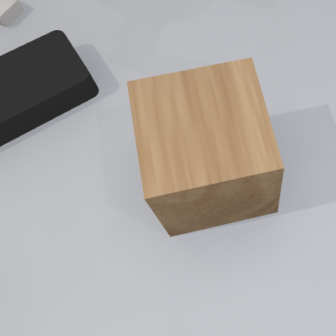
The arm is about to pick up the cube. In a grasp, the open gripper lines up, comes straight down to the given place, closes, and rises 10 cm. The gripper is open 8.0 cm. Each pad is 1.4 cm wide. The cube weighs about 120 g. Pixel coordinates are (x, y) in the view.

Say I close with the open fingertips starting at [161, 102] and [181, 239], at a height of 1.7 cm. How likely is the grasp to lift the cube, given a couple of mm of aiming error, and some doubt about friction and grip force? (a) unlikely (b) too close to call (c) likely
c
